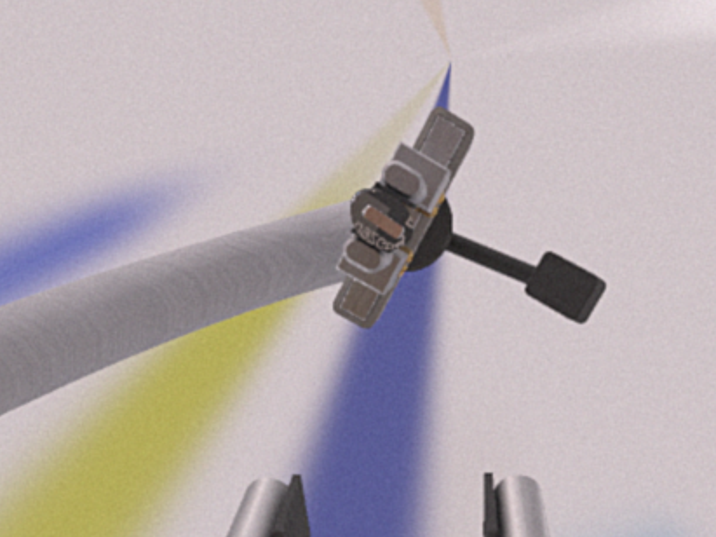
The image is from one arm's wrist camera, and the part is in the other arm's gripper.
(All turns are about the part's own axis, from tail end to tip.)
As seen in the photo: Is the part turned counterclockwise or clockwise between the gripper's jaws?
Clockwise

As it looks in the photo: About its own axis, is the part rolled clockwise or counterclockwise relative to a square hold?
Clockwise

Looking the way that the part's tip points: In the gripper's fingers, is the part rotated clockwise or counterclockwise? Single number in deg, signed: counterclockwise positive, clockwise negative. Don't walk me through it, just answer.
4
